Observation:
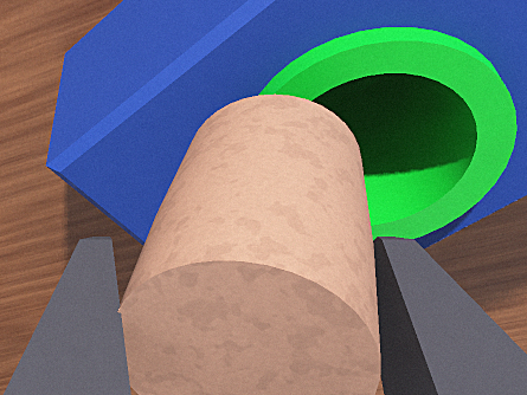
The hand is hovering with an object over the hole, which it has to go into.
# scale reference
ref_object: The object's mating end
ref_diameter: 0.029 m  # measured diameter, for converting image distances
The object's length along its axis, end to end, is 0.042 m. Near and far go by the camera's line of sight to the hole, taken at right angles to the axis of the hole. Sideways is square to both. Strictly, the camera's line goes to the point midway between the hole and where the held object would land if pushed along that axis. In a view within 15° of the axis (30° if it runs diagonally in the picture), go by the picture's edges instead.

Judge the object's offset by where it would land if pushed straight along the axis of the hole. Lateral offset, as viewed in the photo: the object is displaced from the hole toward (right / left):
Left
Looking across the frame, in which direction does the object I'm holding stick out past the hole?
To the left.
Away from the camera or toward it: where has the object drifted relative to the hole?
Toward it
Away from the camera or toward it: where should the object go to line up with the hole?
Away from it
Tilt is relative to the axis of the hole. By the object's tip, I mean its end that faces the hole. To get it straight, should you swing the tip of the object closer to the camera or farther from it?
closer
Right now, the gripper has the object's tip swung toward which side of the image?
Right
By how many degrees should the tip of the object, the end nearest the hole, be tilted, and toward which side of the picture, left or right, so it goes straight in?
9° to the left
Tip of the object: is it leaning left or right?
Right.
